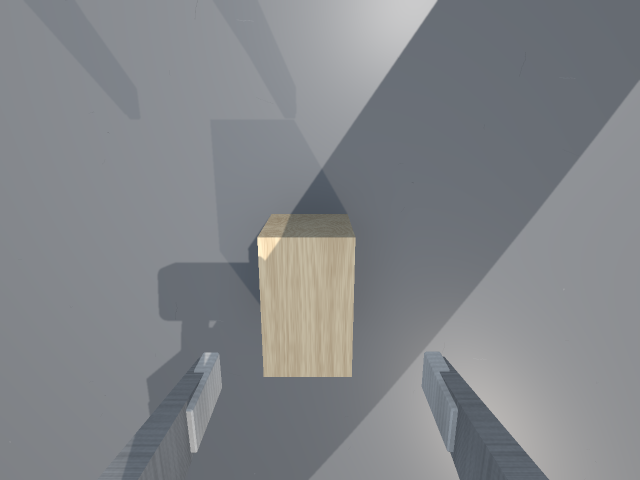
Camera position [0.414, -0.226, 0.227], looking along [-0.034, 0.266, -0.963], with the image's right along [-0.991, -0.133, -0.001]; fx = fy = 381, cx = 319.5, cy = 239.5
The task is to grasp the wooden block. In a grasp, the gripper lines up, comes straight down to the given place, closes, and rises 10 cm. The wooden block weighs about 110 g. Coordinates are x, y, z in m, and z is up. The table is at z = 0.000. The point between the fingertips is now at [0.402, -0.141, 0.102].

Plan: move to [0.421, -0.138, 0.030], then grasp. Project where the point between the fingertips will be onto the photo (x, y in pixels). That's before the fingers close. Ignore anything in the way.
[287, 294]

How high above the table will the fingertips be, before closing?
0.030 m

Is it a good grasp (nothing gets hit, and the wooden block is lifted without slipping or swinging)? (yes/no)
yes

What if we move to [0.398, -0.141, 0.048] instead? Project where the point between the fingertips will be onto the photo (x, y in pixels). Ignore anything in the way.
[330, 308]

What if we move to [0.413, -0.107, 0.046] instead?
[293, 360]
